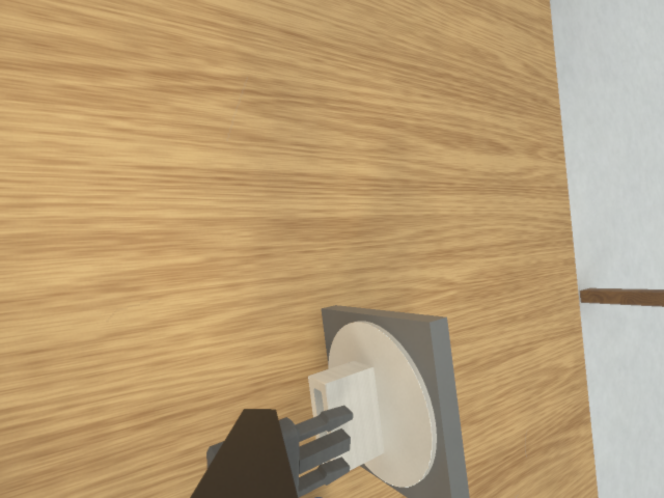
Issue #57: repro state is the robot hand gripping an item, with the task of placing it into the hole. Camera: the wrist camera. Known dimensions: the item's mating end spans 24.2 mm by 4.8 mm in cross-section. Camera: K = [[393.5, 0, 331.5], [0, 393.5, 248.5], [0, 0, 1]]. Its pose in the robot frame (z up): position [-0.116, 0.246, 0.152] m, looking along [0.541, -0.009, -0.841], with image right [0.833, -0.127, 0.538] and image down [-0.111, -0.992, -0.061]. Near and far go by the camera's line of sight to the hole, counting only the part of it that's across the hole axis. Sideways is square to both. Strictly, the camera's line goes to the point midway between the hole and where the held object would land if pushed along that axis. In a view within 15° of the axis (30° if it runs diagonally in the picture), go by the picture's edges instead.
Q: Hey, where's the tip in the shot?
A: (346, 438)
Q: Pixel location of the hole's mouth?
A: (321, 424)
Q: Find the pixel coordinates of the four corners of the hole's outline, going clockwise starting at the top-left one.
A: (313, 387), (321, 391), (330, 463), (322, 456)
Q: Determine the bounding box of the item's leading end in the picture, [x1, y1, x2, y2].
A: [341, 404, 353, 472]
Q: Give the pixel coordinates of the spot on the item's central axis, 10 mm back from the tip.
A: (319, 451)
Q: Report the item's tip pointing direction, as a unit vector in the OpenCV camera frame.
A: [0.83, -0.11, 0.54]
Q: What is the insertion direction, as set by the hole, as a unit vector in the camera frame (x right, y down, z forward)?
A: [0.83, -0.11, 0.54]
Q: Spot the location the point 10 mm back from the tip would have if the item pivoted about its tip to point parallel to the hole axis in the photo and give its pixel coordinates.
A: (319, 451)
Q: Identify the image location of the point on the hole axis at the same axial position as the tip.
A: (320, 425)
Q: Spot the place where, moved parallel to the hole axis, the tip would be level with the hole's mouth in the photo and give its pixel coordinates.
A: (348, 437)
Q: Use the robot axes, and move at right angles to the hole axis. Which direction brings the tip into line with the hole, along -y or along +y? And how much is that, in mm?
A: 1.1 mm -y
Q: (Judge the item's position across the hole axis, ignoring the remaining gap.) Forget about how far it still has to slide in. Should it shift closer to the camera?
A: No
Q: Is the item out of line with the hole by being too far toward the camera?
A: Yes
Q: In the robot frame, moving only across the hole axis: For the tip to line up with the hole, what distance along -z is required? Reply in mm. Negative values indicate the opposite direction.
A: 16.6
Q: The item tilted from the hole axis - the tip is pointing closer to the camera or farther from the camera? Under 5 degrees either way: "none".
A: none
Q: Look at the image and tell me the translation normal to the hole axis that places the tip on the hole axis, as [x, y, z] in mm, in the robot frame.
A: [0.0, -1.1, -16.6]
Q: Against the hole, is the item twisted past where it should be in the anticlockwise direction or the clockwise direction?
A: clockwise
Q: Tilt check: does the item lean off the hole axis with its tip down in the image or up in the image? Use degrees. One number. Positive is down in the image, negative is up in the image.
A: 0.0
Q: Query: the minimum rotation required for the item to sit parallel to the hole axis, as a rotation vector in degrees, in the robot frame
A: [0, 0, 0]
